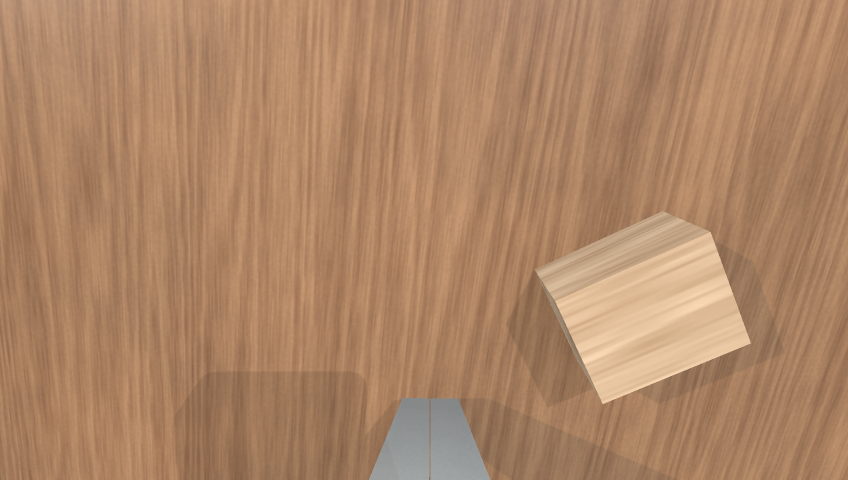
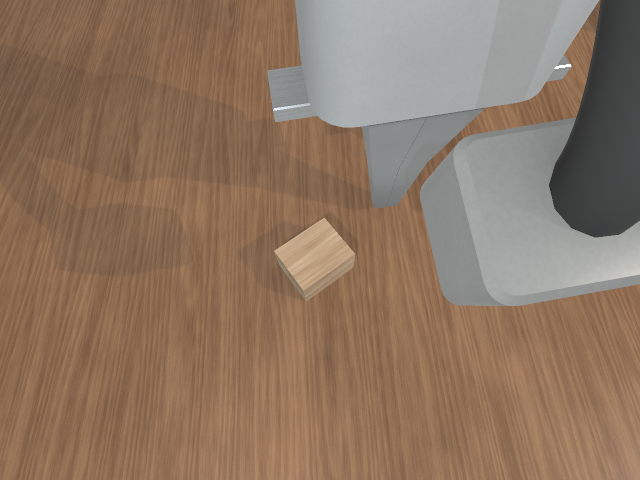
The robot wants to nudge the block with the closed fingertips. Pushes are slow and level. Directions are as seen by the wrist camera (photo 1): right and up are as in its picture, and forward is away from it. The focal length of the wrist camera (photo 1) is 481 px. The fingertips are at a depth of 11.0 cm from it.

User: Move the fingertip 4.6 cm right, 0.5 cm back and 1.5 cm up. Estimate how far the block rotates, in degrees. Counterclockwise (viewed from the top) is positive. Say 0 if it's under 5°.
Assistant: 46

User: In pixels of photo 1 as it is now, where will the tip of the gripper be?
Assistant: [638, 348]

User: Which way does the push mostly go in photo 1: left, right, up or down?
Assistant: right

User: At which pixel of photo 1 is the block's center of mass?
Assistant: [633, 303]
